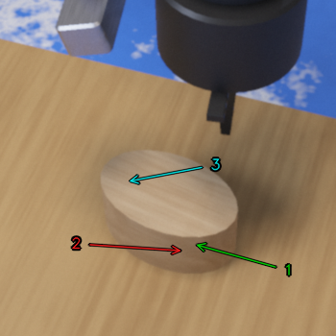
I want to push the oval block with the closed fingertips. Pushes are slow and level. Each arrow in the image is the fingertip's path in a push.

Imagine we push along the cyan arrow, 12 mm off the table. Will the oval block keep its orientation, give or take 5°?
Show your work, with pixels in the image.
The push goes from (201, 167) to (130, 180).
In the image, it goes mostly left.
The center of mass is at (169, 211). Projected to the push's height, it's at (169, 219).
The push's line passes above the center of mass.
Pushing left, above the center of mass, turns it counterclockwise.
Answer: No
